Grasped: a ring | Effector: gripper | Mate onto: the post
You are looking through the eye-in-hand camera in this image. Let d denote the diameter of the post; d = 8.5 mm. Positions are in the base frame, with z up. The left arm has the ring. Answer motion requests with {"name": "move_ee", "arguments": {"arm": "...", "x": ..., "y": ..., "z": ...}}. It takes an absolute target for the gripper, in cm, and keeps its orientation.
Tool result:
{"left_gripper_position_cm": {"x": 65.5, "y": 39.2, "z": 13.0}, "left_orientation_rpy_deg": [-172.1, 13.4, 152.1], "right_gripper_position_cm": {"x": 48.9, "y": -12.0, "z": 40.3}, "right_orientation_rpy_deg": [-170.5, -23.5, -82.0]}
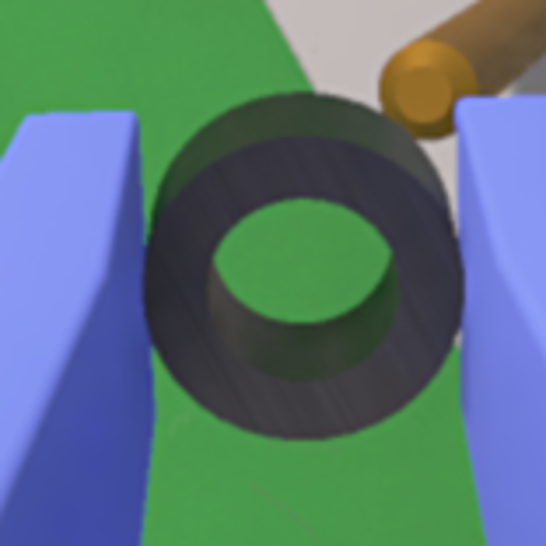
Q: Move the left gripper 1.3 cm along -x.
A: {"name": "move_ee", "arguments": {"arm": "left", "x": 64.2, "y": 39.2, "z": 13.0}}
